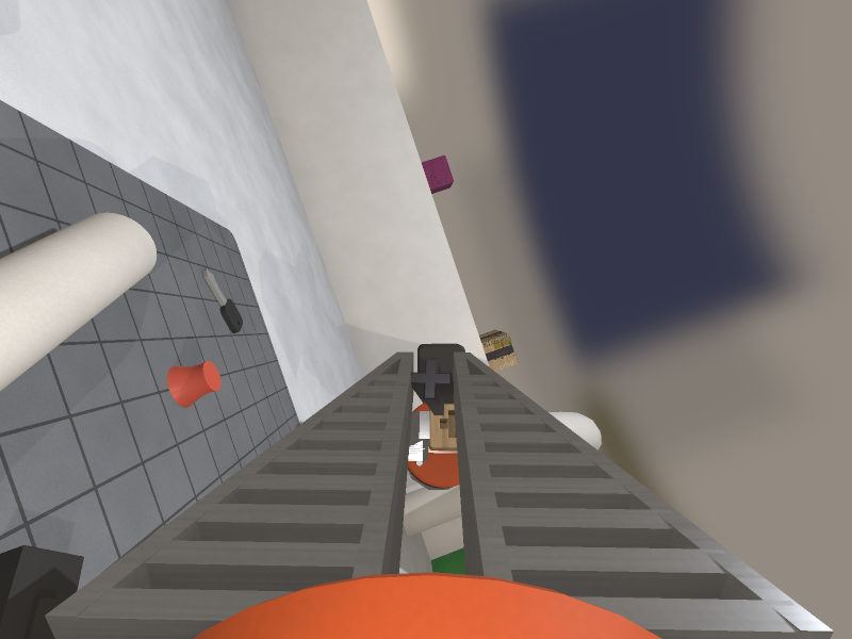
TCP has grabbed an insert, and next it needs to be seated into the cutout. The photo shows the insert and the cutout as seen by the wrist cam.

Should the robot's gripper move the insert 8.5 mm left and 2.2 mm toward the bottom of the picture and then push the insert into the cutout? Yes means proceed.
No. That move goes the wrong way. Swing the insert's rear end 6° right, pivoting on its leading end. Move the insert 8.5 mm right and 2.2 mm toward the bottom of the picture. Then slide it straight in.

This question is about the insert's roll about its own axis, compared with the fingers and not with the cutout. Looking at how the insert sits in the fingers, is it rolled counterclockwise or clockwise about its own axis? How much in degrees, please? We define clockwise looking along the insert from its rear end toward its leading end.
clockwise, 2°
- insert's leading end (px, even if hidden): [439, 399]
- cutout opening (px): [453, 423]
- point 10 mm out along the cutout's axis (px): [454, 420]
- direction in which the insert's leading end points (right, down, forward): [0.10, 0.35, 0.93]
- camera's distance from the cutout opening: 20.7 cm

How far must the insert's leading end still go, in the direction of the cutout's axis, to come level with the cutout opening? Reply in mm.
Unclear when looking along the axis: probably 49 to 71 mm. A side view would settle it.
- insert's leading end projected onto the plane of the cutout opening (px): [435, 419]
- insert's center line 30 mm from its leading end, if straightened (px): [443, 381]
